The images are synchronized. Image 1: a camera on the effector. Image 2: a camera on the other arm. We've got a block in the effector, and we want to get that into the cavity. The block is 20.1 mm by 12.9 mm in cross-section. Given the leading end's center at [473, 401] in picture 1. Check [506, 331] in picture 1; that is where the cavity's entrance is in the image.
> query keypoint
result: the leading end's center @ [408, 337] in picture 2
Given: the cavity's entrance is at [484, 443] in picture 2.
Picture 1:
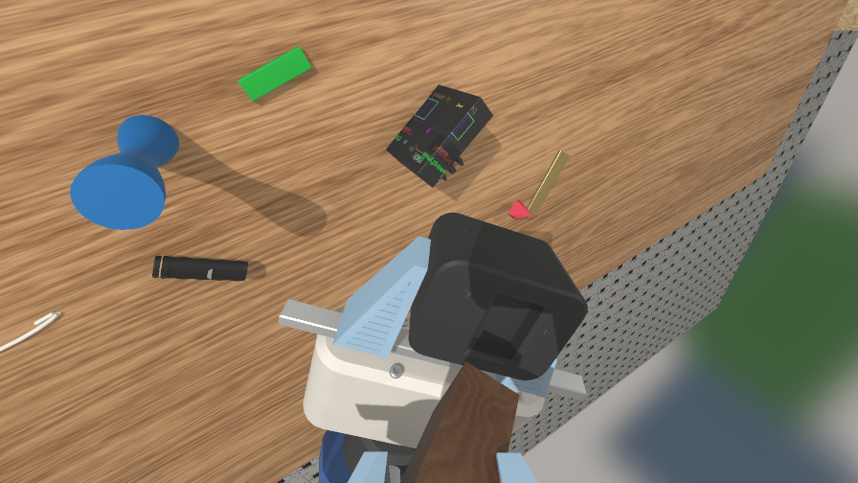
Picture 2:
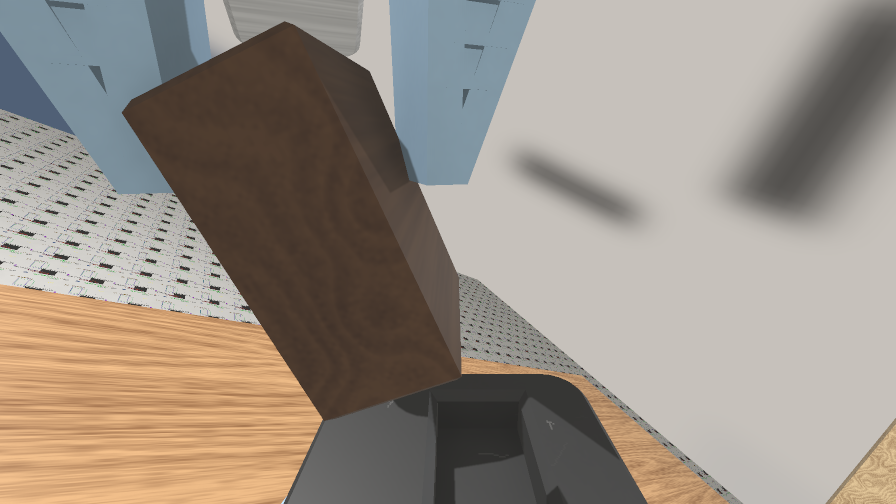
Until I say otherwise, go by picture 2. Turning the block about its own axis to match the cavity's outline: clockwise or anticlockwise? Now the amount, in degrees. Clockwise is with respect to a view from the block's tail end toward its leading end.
2 degrees anticlockwise

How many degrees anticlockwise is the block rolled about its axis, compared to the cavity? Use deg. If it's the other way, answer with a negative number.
-2

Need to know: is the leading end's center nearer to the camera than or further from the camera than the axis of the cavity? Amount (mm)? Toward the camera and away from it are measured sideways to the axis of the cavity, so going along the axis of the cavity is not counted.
6.2 mm nearer

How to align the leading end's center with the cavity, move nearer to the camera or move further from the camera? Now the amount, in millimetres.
6.2 mm further

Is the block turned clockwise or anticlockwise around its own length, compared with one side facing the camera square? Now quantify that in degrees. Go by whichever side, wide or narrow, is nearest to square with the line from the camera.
21 degrees clockwise

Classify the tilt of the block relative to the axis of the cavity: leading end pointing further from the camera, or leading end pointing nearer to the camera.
Further

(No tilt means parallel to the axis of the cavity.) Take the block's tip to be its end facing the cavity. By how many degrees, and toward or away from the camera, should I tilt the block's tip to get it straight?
5 degrees, toward the camera.

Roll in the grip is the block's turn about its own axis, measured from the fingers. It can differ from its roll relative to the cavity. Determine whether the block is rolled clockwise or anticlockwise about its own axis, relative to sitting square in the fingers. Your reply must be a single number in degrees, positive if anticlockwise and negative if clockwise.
-22

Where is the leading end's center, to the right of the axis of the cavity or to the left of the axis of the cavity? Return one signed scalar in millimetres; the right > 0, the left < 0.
-9.6

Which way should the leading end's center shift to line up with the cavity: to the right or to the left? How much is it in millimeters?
9.6 mm right

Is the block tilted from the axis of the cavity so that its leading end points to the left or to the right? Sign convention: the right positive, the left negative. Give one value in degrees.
22

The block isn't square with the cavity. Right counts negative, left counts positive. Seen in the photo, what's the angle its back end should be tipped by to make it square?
-22°
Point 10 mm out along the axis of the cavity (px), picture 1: [514, 360]
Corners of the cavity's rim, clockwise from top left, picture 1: [498, 296], [546, 310], [512, 363], [468, 352]
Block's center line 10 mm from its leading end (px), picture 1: [460, 439]
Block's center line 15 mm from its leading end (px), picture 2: [346, 217]
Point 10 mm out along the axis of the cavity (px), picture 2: [486, 381]
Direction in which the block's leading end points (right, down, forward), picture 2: [0.38, 0.88, 0.30]
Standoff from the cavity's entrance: 19.9 mm
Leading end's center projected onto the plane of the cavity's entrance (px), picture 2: [412, 480]
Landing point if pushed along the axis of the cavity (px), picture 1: [465, 338]
